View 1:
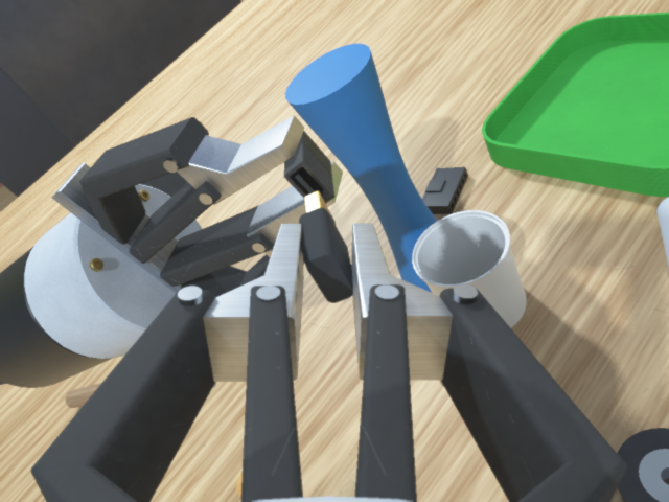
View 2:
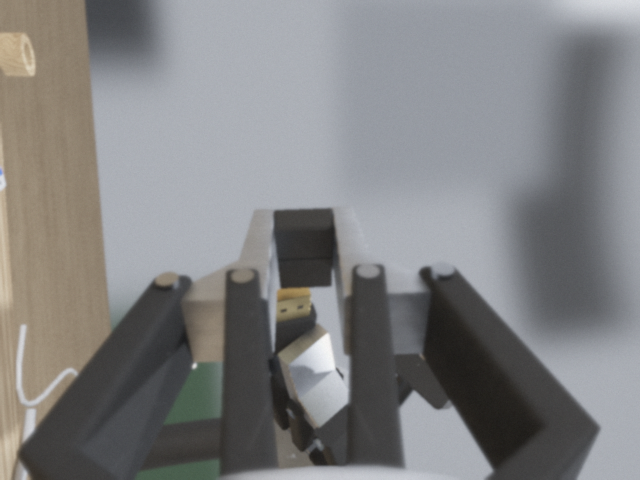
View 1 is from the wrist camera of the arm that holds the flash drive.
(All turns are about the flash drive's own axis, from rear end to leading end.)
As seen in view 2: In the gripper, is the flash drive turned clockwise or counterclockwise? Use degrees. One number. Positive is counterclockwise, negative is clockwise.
-24
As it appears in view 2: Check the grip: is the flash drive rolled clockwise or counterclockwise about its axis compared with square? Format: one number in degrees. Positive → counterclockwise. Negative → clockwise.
-24
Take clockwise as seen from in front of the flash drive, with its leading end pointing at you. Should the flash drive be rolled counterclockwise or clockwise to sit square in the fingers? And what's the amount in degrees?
counterclockwise, 24°
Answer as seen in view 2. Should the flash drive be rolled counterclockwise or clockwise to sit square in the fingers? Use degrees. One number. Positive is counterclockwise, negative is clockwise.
+24
